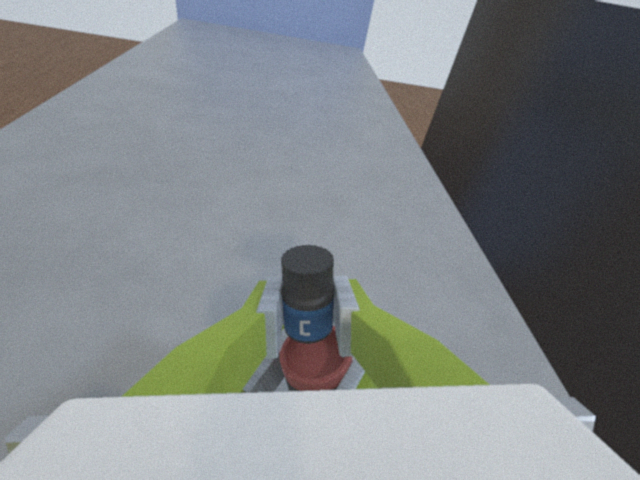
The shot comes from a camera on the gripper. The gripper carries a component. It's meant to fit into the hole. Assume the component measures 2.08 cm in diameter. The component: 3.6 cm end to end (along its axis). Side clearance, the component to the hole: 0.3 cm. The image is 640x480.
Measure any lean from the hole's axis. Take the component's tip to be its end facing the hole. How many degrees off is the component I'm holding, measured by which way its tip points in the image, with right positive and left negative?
-8°

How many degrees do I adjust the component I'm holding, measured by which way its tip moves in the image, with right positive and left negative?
8°

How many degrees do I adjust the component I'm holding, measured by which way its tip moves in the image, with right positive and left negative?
8°

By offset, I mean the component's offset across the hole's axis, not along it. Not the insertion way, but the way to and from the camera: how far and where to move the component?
5.1 mm closer to the camera

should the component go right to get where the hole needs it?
yes

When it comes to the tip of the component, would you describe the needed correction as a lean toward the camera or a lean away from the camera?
Away

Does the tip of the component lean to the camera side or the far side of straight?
It leans to the camera side, by 3°.
